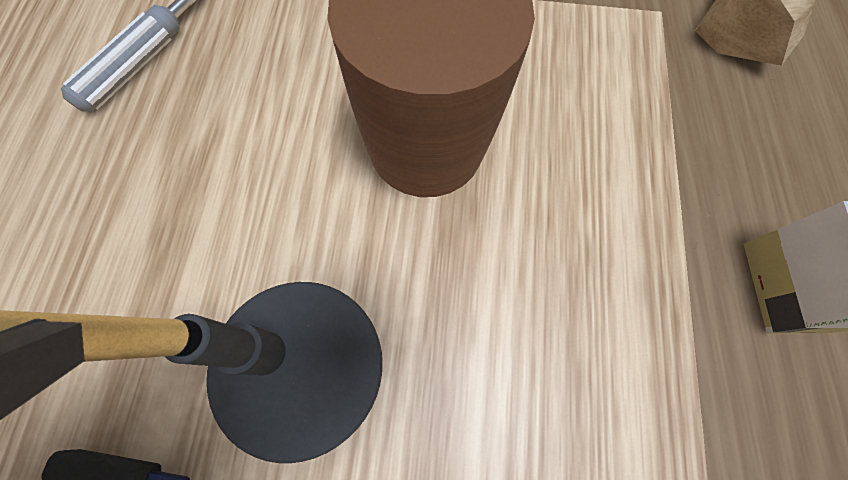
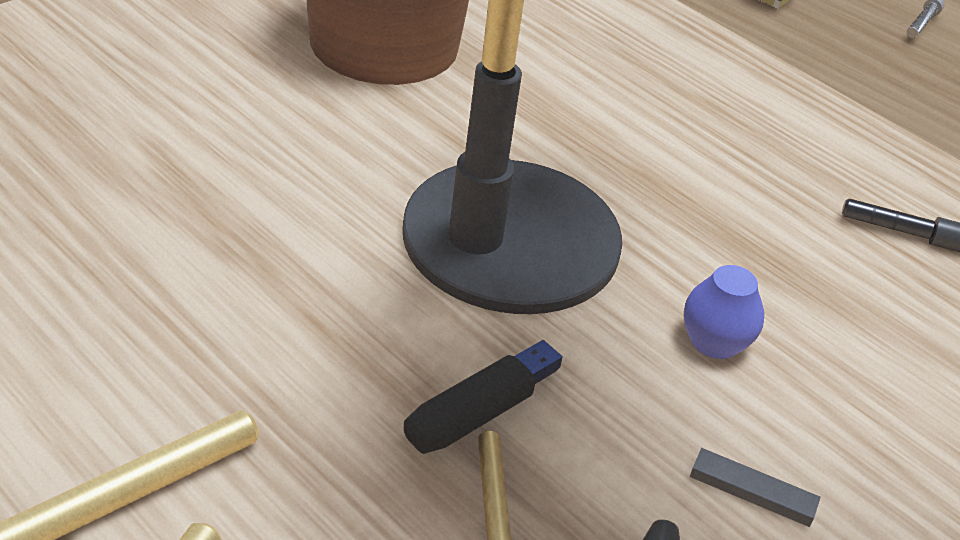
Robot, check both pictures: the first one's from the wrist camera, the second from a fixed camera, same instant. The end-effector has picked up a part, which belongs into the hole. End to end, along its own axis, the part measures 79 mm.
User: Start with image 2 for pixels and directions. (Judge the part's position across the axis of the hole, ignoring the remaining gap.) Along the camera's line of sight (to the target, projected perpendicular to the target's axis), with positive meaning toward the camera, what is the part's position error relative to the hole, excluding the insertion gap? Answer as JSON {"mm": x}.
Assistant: {"mm": 0.7}
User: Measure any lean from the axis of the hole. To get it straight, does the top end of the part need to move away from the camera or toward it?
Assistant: Away
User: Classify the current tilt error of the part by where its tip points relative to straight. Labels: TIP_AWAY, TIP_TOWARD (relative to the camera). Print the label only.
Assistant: TIP_AWAY
